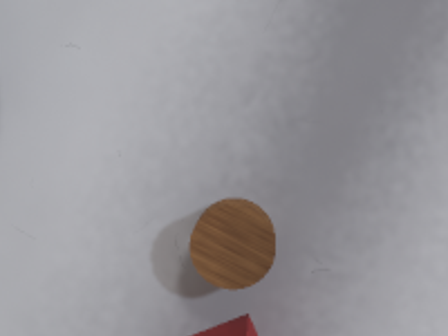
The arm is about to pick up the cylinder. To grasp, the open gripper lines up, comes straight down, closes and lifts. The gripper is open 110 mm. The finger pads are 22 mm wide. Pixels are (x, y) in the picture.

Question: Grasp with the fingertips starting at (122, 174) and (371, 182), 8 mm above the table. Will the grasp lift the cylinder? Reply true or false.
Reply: false
